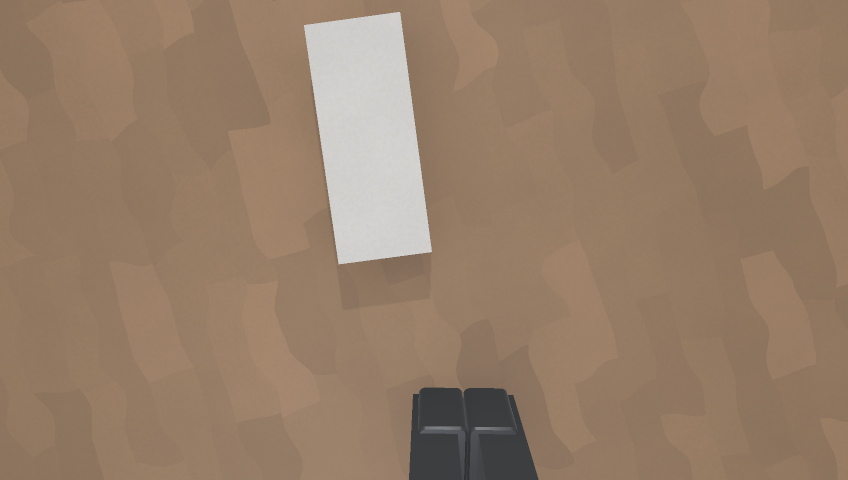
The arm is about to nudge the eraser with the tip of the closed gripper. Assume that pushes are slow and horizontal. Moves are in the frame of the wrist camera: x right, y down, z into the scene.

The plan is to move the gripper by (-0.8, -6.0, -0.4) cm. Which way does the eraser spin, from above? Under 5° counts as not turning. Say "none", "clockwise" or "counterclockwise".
counterclockwise

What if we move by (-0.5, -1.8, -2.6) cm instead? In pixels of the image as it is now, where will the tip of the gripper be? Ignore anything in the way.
(449, 374)
